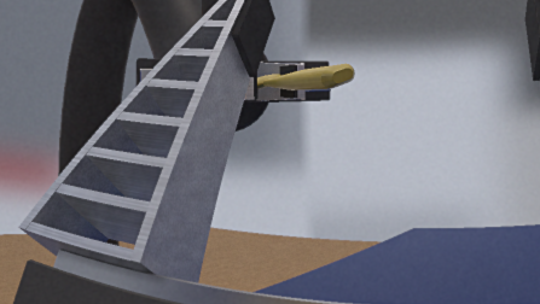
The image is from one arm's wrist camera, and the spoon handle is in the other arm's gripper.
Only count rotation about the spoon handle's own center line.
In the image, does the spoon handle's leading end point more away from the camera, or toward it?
Toward

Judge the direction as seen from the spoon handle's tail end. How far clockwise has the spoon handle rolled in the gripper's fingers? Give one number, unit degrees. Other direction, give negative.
18

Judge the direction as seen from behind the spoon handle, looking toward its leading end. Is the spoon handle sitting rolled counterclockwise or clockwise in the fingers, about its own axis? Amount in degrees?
18 degrees clockwise
